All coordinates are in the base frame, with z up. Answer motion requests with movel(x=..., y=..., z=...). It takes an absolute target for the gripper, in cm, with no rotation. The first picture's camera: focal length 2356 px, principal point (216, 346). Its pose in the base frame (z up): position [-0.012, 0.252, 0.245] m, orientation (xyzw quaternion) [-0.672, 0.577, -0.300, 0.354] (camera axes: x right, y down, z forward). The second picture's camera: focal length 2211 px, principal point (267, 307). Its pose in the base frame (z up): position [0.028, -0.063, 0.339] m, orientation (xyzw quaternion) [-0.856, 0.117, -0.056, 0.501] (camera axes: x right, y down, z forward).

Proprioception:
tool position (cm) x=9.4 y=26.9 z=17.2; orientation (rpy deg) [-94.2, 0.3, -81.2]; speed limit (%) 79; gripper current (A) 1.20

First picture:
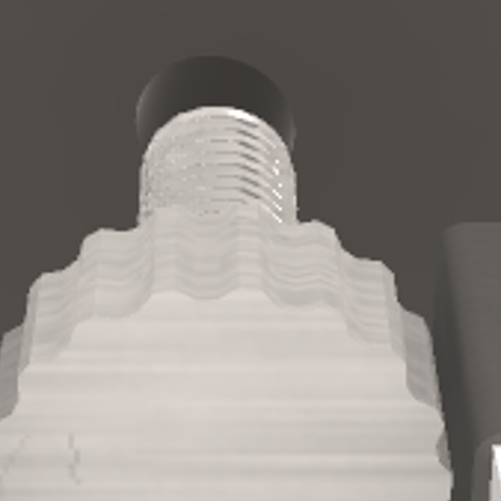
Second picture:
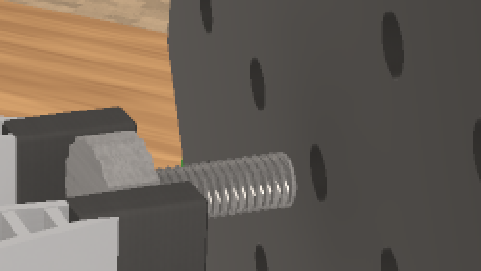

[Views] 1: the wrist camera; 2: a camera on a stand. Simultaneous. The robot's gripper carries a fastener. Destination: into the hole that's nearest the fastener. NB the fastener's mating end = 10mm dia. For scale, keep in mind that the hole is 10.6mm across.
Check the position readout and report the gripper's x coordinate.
9.4
